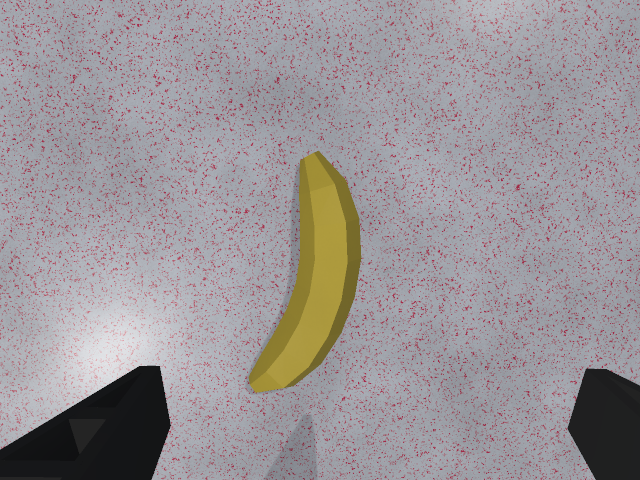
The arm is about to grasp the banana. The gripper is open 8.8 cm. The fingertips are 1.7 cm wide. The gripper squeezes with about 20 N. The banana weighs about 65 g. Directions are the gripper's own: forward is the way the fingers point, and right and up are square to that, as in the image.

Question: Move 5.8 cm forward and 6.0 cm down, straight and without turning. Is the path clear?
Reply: Yes
